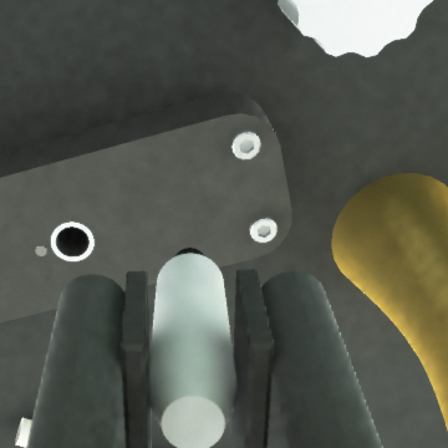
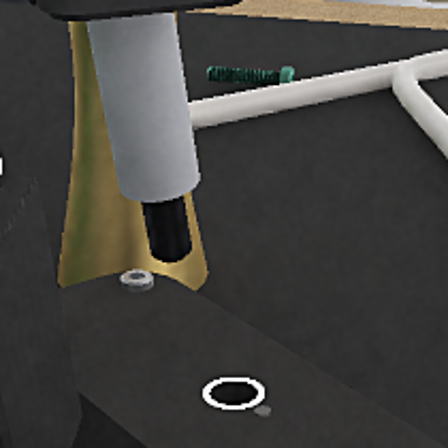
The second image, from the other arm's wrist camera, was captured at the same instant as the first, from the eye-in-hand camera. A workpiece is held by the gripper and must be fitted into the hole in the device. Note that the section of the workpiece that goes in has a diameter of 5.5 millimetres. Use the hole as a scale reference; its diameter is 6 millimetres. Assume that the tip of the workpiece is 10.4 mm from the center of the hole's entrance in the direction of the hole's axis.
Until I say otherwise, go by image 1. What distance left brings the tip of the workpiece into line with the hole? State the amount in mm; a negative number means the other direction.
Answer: 19.7

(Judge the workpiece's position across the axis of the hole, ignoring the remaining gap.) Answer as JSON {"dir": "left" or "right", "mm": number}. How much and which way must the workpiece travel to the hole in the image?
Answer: {"dir": "left", "mm": 19.7}

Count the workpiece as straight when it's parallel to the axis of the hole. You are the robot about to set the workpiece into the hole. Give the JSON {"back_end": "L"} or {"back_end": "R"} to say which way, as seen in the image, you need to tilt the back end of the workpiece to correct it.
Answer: {"back_end": "R"}

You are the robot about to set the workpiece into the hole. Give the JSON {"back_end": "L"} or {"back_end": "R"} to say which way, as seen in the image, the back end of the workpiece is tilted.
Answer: {"back_end": "L"}

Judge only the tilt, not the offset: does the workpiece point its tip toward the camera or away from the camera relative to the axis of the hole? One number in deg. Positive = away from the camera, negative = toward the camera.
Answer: 9

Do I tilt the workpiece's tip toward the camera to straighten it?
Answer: Yes.
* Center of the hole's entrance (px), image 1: [72, 241]
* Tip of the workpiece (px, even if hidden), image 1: [189, 262]
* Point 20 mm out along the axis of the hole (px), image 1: [67, 299]
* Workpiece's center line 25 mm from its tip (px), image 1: [190, 321]
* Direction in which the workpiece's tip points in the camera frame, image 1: [0.05, -0.40, 0.91]
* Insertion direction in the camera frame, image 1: [-0.03, -0.54, 0.84]
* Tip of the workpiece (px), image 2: [172, 255]
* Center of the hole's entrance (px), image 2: [234, 393]
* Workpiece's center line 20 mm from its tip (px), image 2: [148, 117]
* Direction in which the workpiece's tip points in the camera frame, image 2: [0.06, 0.84, 0.55]
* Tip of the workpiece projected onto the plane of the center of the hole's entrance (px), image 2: [174, 324]
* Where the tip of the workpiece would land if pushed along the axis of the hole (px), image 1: [184, 234]
